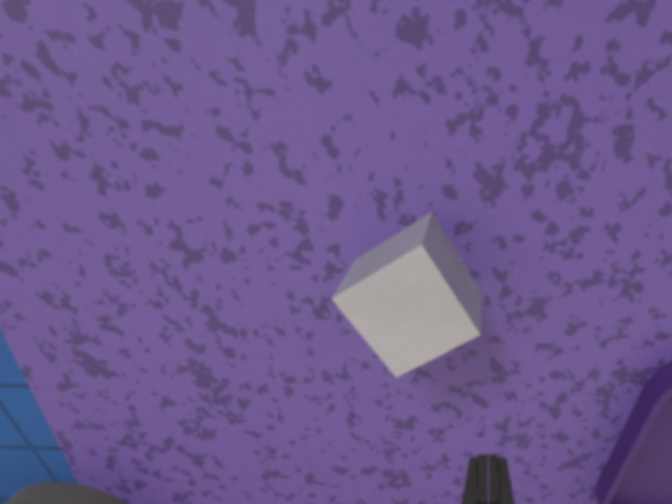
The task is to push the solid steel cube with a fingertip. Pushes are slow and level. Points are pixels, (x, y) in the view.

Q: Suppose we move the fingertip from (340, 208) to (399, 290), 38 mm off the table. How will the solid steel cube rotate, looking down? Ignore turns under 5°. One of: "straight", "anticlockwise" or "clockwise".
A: straight
